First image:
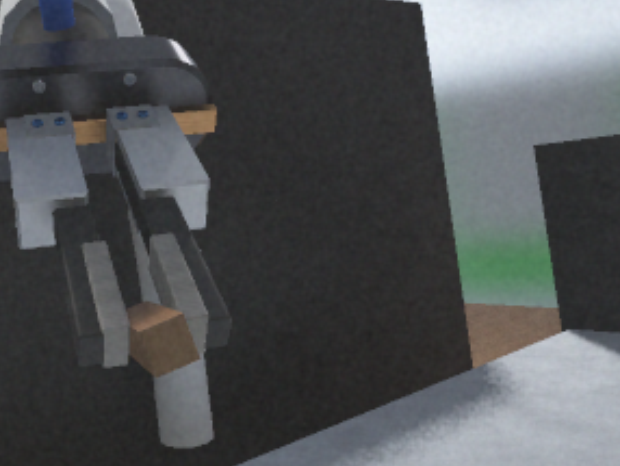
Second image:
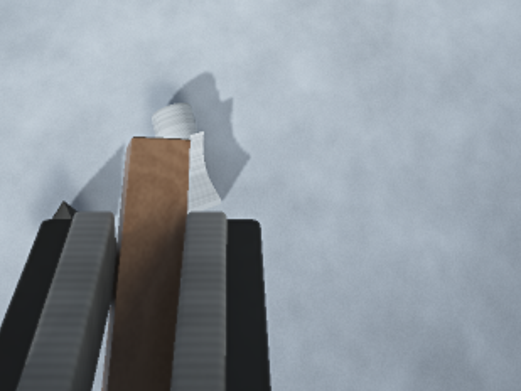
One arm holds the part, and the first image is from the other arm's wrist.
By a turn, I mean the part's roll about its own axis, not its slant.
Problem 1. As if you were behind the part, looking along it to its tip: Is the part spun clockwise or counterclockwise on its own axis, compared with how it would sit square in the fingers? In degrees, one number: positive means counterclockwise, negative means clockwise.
-14
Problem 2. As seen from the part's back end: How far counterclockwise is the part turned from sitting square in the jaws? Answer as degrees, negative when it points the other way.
-14
